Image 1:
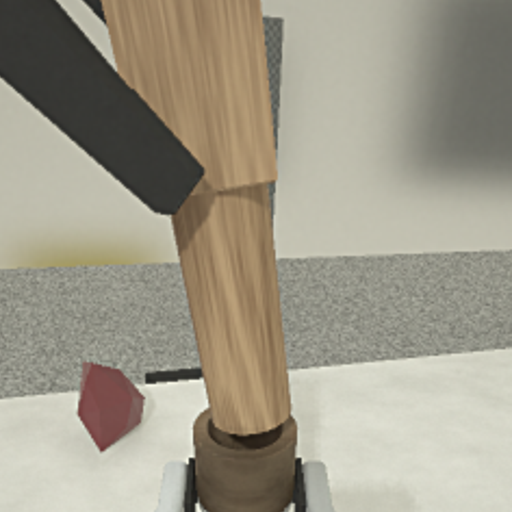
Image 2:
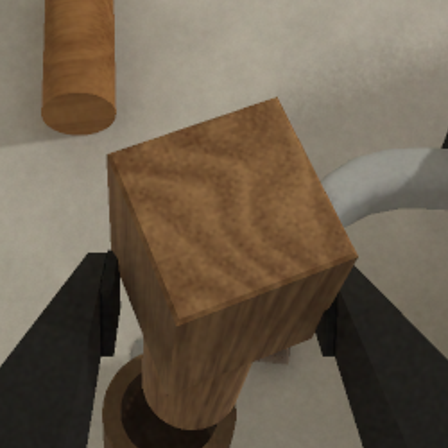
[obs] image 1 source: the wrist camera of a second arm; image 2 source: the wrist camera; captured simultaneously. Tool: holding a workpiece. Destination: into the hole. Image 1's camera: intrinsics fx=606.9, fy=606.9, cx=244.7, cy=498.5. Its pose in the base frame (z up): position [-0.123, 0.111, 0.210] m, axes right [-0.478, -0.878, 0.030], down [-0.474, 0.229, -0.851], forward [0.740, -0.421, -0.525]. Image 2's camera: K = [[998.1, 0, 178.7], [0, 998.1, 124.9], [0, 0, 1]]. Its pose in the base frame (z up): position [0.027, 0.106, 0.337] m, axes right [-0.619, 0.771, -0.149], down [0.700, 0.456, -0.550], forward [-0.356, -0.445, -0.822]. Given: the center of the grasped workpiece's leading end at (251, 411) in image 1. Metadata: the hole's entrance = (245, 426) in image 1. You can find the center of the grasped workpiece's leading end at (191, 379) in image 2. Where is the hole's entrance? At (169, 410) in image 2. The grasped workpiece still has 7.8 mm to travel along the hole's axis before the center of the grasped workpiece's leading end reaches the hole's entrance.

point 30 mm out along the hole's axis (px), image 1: (245, 313)
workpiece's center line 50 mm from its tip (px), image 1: (215, 178)
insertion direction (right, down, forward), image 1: [0.00, 0.73, 0.68]
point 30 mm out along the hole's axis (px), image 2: (175, 346)
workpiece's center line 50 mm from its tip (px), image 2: (209, 297)
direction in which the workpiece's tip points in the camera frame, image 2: [-0.04, 0.47, 0.88]
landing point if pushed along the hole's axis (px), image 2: (189, 394)
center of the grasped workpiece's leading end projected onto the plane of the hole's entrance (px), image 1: (251, 438)
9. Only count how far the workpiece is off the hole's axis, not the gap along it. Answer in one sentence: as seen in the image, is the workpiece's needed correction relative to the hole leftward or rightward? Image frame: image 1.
Its needed correction is leftward.
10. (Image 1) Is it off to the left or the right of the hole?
right
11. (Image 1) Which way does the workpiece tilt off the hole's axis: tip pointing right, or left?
right
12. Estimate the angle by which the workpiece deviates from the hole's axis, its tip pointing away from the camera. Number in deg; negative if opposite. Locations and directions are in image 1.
-3
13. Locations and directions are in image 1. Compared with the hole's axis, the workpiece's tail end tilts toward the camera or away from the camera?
away
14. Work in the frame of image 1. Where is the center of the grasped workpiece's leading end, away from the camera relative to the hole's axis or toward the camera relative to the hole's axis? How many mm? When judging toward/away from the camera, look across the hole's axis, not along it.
toward, 4.8 mm
